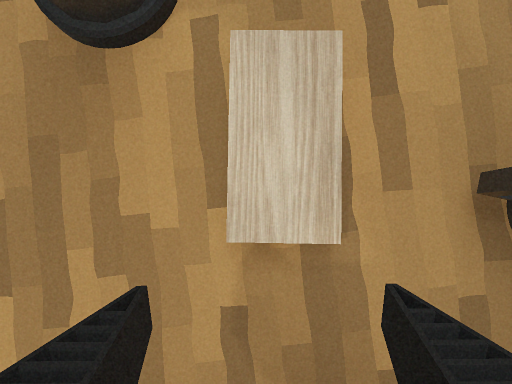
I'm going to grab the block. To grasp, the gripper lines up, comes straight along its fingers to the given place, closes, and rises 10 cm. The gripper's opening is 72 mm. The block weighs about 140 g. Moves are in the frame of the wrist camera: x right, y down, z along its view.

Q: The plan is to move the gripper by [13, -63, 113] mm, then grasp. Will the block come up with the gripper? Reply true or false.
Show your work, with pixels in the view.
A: Open fingertips: [220, 143] and [348, 141]
Their height above the table: 22 mm
Way in: clear.
The fingers overlap it by 16 mm from their tips.
Width at the pads: 61 mm
Once gripped, the pads press on it head-on.
Weight: about 140 g
Center of mass: [283, 140]
The pads can hold that.
Answer: true
